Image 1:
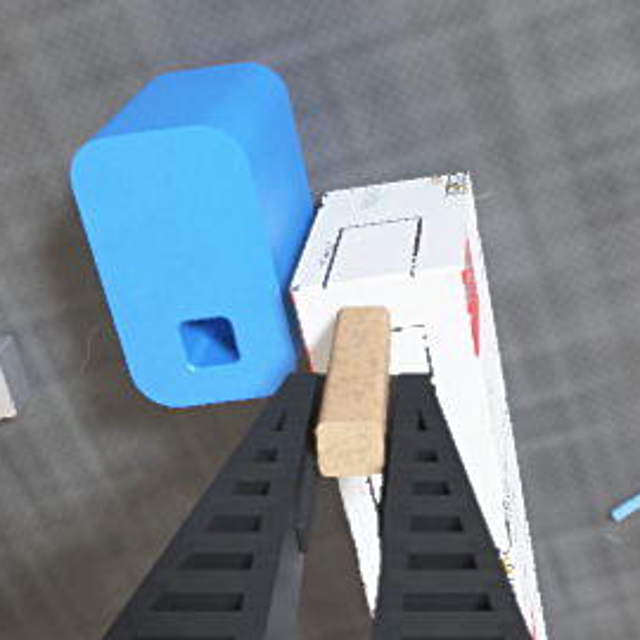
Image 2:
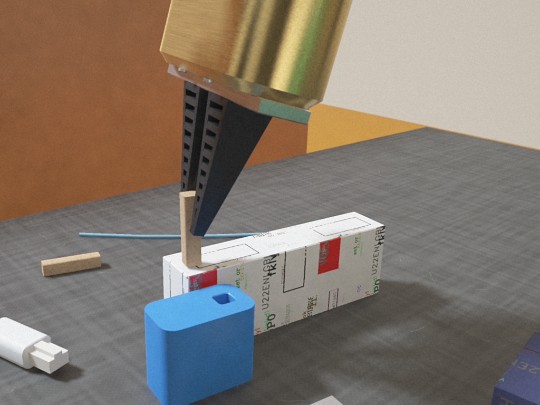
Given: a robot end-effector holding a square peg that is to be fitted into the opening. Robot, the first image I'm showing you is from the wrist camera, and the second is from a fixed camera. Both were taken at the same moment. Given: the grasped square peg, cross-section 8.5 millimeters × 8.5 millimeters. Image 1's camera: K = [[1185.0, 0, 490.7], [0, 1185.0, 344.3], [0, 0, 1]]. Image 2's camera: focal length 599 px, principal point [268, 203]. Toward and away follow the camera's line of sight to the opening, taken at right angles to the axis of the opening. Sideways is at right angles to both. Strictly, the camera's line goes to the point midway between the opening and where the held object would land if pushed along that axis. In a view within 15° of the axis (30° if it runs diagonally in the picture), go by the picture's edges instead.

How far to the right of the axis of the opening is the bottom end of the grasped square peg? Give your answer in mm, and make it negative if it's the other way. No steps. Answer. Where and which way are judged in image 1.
23

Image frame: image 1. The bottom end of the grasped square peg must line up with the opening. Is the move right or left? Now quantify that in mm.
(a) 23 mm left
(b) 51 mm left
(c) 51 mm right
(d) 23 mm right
a

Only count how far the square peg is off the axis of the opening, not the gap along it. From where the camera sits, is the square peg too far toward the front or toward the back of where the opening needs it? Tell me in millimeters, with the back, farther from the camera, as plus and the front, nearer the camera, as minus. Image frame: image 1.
-16 mm

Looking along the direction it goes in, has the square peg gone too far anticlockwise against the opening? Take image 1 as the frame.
No

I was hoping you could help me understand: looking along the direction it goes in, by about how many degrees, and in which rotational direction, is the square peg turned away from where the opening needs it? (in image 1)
8° clockwise

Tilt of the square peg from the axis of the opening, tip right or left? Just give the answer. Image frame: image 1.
left

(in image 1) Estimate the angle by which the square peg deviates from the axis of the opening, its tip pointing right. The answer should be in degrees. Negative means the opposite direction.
-2

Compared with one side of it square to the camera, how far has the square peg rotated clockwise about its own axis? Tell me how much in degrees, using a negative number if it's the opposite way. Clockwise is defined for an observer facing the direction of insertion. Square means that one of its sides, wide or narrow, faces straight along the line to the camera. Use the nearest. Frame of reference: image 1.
-9

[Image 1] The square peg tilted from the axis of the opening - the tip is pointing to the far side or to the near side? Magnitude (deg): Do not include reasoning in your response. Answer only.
far side, 1 degree

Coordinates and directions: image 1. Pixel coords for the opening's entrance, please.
[208, 343]

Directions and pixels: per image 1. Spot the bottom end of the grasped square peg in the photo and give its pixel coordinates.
[364, 329]

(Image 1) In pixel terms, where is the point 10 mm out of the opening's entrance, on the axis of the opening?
[195, 371]

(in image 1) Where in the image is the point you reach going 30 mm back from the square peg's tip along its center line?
[353, 424]

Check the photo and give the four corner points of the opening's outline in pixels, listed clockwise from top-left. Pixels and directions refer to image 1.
[176, 323], [228, 316], [240, 363], [189, 370]

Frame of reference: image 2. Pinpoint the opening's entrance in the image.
[224, 298]

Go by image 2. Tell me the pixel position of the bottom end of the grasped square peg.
[191, 262]

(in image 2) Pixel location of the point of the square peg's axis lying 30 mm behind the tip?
[190, 206]

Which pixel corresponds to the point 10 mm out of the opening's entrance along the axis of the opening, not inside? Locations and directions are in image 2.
[224, 279]

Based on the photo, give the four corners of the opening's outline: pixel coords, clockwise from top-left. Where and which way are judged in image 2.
[211, 296], [227, 292], [237, 299], [220, 304]

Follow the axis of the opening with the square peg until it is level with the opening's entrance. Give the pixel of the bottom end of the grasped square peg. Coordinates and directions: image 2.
[191, 276]

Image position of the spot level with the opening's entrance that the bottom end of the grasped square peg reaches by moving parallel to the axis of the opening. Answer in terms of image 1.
[369, 308]

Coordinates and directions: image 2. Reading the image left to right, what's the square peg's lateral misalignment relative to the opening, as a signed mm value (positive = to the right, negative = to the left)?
-16 mm

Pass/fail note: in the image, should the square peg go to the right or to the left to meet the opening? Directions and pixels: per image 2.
To the right
